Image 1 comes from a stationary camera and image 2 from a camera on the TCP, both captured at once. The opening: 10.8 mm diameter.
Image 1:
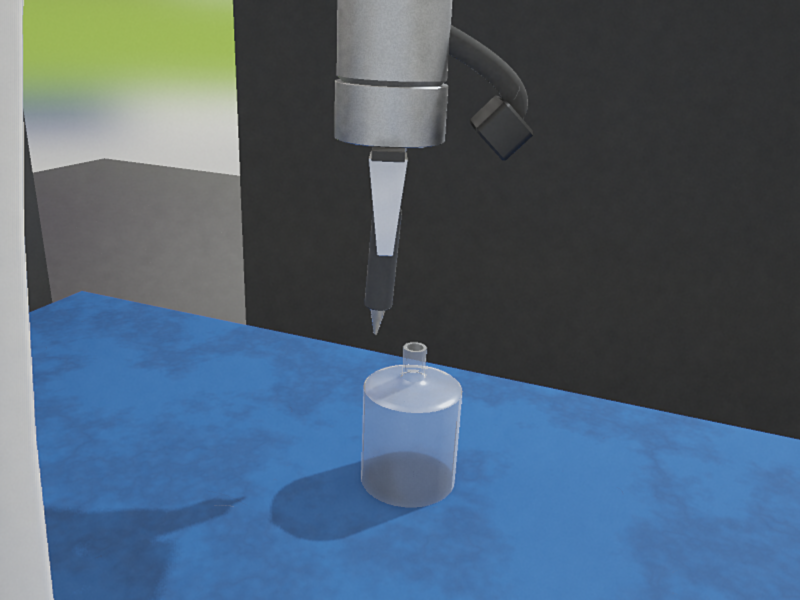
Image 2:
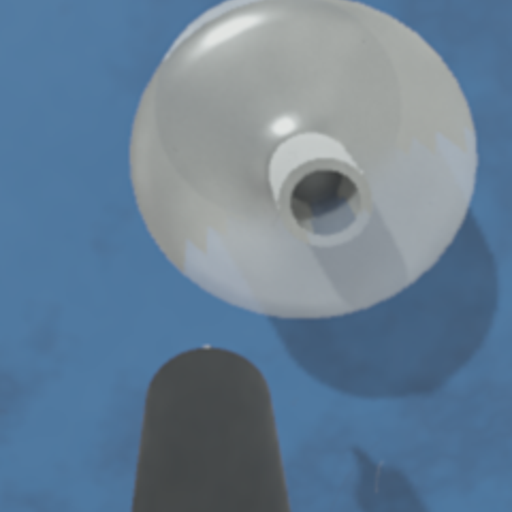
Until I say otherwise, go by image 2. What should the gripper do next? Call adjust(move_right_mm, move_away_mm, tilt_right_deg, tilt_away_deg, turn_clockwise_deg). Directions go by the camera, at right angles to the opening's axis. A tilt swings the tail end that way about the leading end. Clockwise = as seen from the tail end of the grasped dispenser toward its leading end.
adjust(22.0, -22.4, -1, 3, 0)
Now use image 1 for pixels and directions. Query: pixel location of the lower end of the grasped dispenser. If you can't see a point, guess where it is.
(375, 333)
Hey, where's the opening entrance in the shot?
(415, 347)
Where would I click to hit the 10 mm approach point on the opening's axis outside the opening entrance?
(415, 332)
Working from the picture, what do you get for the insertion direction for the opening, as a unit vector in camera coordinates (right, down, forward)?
[-0.04, 0.93, 0.37]
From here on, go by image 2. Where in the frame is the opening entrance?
(325, 202)
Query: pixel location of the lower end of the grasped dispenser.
(207, 351)
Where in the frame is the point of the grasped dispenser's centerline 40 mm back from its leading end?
(209, 472)
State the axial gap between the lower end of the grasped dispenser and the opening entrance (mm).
0 mm
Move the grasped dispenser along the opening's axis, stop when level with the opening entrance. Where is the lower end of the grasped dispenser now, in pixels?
(207, 350)
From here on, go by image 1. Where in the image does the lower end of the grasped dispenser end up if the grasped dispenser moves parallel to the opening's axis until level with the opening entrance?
(375, 334)
